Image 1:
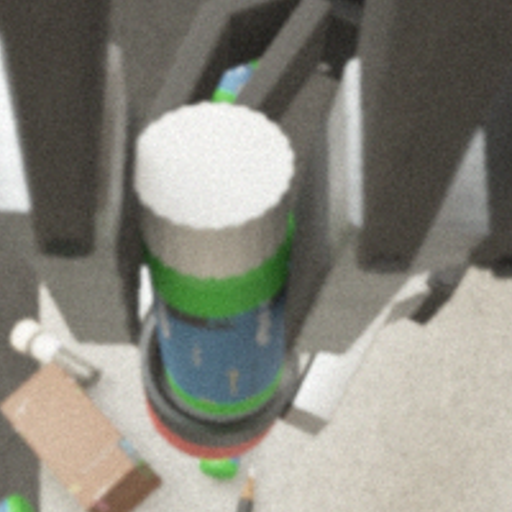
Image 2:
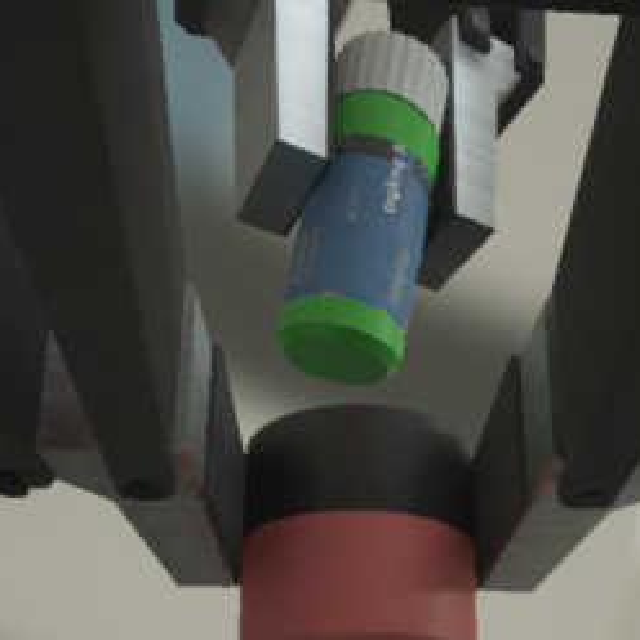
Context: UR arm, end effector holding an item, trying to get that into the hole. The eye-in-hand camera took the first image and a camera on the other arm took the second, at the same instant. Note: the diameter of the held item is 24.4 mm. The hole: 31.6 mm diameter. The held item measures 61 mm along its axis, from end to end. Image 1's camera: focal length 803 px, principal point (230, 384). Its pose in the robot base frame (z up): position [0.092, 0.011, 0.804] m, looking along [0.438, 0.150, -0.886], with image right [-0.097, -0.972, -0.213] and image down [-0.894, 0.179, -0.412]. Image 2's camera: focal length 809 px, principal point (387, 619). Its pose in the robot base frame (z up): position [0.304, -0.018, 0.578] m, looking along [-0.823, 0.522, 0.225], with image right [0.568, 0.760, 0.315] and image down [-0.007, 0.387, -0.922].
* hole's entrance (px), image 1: (220, 355)
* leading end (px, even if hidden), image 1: (225, 366)
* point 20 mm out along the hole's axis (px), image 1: (225, 328)
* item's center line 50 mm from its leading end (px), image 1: (214, 211)
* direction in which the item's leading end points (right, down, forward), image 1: [0.03, 0.46, 0.89]
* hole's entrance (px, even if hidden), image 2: (359, 459)
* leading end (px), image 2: (336, 362)
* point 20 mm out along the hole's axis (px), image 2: (359, 358)
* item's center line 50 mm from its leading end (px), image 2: (382, 126)
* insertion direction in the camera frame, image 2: [0.01, 0.97, -0.24]
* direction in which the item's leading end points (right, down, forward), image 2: [-0.18, 0.98, -0.10]
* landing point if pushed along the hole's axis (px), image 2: (334, 480)
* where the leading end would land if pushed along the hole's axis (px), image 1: (219, 395)
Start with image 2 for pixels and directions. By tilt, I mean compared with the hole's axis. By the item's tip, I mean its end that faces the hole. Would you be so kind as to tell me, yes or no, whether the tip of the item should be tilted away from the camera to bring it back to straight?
No
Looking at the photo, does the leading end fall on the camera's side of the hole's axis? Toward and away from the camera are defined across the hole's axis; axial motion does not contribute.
no
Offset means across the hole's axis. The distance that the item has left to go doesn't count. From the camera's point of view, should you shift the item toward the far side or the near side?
The near side
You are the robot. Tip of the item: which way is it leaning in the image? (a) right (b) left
b
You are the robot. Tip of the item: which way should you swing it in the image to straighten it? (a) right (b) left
a
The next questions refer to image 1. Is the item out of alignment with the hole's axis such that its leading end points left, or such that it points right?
right
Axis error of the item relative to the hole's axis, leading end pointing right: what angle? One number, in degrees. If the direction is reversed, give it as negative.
7.2
